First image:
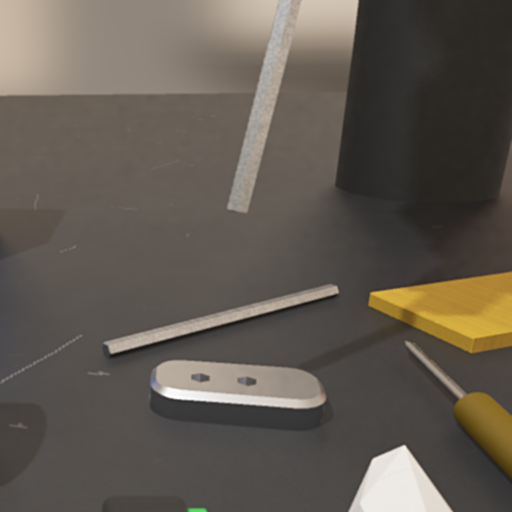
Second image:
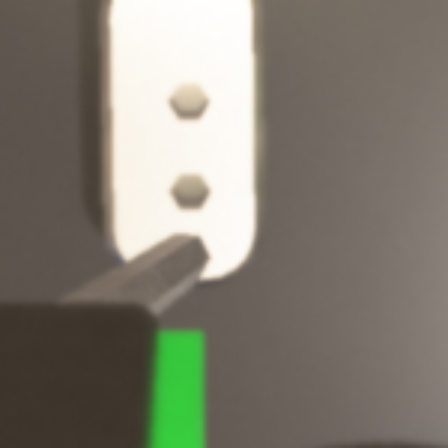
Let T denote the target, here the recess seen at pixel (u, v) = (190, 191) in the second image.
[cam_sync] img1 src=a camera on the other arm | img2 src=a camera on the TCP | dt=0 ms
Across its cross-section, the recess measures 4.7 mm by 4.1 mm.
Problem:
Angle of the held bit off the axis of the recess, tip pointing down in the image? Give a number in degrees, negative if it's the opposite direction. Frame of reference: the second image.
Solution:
9.7

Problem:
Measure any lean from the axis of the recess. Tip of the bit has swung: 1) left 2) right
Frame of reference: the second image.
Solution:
2

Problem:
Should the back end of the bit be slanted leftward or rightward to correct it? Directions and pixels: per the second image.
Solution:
It should be slanted rightward.

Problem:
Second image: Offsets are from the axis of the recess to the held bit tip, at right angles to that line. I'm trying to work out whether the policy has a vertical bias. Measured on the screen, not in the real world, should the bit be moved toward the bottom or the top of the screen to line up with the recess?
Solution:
Bottom

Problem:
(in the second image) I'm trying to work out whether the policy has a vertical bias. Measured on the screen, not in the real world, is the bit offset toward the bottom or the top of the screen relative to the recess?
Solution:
Top
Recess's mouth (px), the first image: (200, 377)
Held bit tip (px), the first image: (236, 212)
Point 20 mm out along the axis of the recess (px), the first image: (206, 291)
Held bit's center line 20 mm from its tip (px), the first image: (263, 107)
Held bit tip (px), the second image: (186, 256)
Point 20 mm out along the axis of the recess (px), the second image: (187, 248)
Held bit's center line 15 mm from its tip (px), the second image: (147, 283)
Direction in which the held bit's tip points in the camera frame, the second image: [0.18, 0.09, 0.98]
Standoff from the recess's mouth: 0.0370 m
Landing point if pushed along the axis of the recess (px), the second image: (191, 149)
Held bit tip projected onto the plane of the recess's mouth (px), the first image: (222, 379)
